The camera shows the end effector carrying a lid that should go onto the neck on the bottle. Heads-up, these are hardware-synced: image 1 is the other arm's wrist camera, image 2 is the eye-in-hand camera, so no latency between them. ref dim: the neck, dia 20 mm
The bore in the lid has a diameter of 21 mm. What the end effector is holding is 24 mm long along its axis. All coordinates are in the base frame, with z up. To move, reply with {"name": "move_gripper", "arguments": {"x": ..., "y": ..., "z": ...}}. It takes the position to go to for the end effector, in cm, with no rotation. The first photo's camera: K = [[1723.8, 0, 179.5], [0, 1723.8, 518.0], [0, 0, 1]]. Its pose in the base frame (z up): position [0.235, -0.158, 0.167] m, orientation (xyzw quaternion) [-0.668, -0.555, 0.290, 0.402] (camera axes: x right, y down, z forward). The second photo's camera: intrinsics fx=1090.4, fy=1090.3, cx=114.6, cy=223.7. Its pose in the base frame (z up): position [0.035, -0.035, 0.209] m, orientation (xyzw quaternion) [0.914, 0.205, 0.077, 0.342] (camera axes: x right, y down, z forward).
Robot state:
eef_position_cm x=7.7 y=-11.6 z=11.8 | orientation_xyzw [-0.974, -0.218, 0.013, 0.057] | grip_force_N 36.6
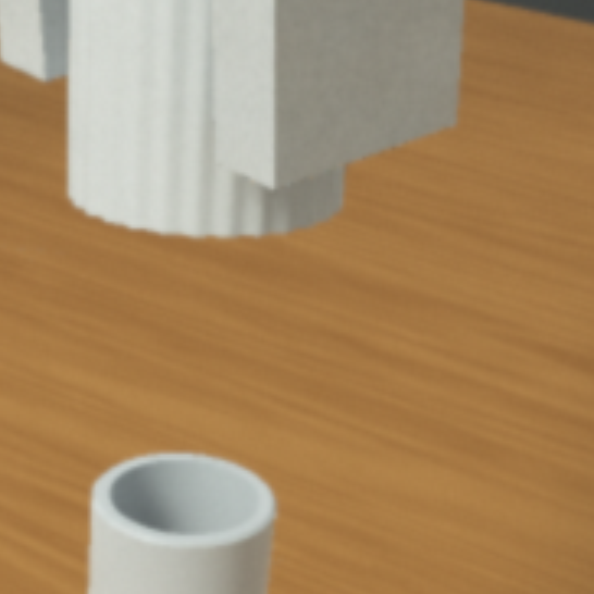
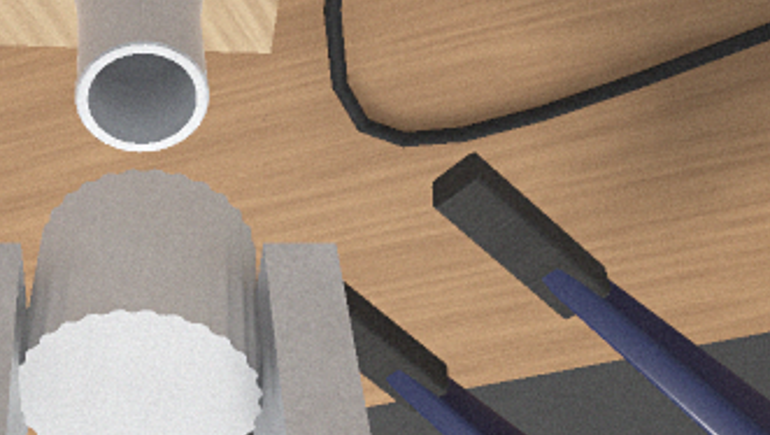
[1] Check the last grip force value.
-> 36.6 N

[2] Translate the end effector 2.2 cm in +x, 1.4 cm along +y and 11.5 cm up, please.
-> {"name": "move_gripper", "arguments": {"x": 9.9, "y": -10.2, "z": 23.3}}

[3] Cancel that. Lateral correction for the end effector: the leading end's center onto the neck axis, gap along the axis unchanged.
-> {"name": "move_gripper", "arguments": {"x": 7.7, "y": -11.6, "z": 11.8}}
